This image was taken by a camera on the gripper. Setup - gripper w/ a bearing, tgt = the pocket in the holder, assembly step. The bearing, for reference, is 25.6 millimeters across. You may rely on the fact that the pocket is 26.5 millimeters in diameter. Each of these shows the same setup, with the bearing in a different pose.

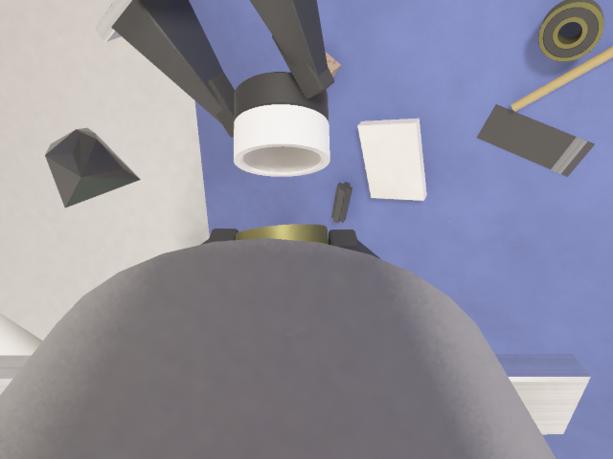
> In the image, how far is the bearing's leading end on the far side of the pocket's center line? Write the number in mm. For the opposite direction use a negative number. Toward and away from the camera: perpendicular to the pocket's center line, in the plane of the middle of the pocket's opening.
-19
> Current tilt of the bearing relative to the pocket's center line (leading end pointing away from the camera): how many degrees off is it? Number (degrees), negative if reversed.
-2
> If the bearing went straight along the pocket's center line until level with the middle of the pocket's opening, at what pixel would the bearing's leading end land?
(280, 139)

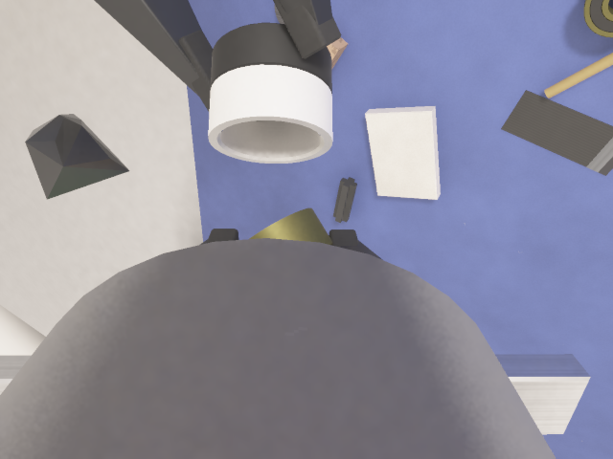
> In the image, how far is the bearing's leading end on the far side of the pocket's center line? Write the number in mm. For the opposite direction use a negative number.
+10
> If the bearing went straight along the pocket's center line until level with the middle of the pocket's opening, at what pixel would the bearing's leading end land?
(274, 157)

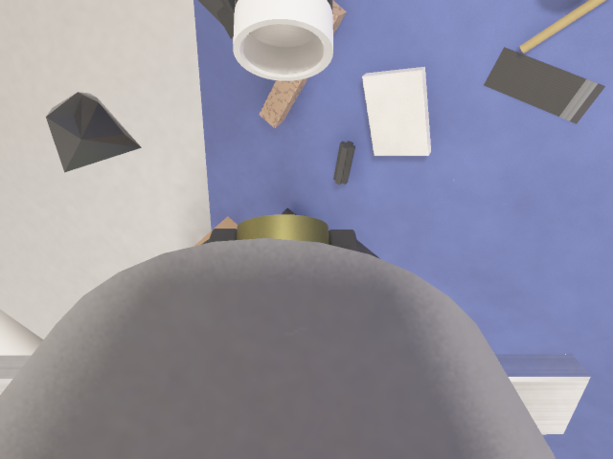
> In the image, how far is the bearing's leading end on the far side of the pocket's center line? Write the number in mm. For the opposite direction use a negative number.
-7
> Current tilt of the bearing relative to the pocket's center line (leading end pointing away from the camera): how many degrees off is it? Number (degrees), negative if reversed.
+6
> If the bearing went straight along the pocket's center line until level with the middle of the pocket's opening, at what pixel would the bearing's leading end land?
(285, 40)

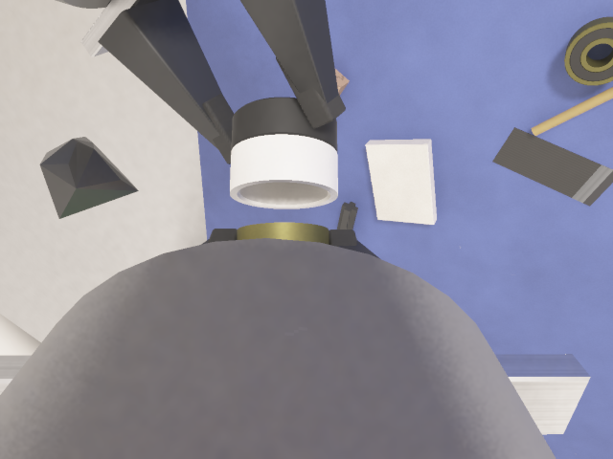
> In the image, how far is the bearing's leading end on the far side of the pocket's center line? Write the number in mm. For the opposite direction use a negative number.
-6
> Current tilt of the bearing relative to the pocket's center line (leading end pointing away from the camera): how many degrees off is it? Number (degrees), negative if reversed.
-1
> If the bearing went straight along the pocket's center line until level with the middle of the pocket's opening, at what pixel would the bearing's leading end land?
(283, 190)

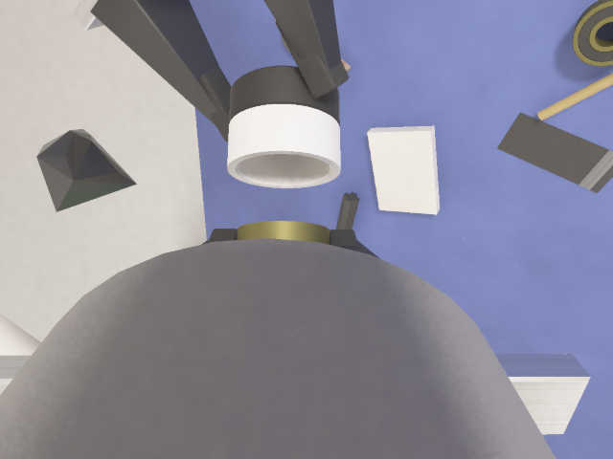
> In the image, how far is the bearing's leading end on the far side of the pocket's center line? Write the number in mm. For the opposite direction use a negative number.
0
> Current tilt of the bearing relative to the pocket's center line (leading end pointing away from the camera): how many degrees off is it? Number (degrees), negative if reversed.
0
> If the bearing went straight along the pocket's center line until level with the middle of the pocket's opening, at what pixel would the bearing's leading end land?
(284, 172)

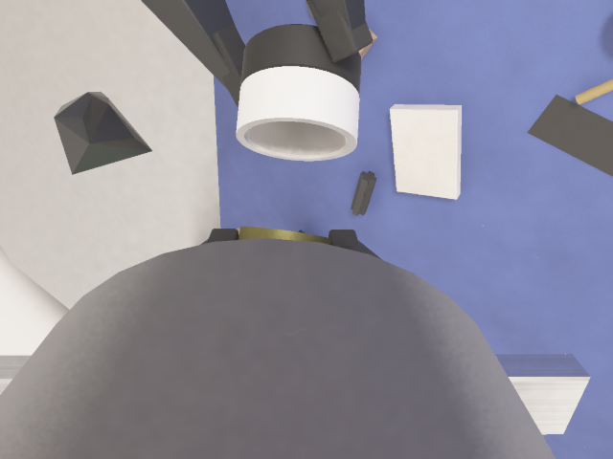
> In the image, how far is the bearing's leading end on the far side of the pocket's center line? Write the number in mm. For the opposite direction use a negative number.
+7
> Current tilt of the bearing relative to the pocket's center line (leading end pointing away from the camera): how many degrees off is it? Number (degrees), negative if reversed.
-4
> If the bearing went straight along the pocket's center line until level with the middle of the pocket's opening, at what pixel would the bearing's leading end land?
(292, 151)

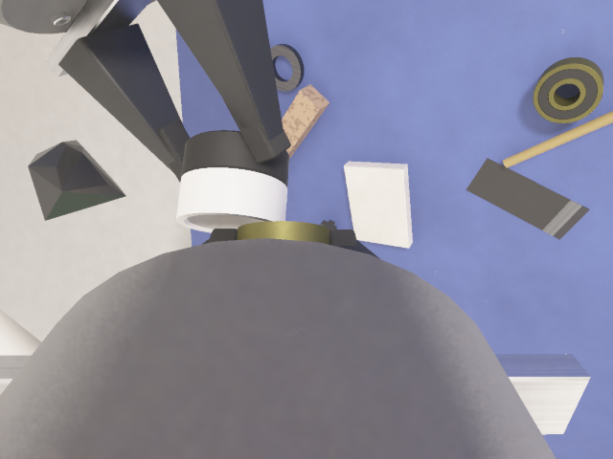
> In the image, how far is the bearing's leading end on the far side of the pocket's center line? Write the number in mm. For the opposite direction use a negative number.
-11
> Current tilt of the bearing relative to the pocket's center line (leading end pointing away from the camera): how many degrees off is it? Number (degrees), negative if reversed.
0
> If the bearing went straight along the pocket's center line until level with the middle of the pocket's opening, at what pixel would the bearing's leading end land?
(284, 221)

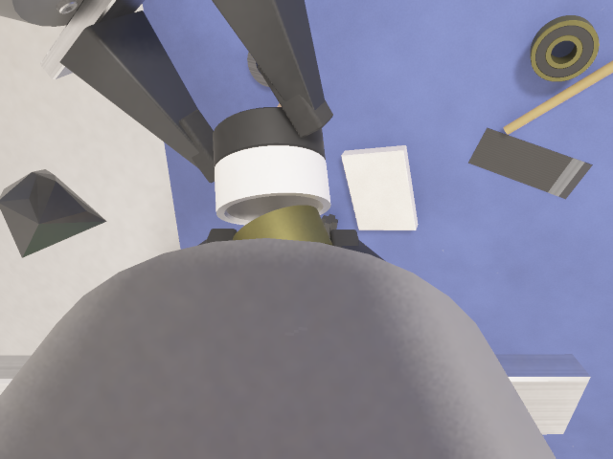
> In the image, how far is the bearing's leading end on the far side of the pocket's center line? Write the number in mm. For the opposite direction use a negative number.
0
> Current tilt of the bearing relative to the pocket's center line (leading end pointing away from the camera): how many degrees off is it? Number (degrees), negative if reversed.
+7
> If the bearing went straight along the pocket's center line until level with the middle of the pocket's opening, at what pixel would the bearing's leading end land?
(274, 211)
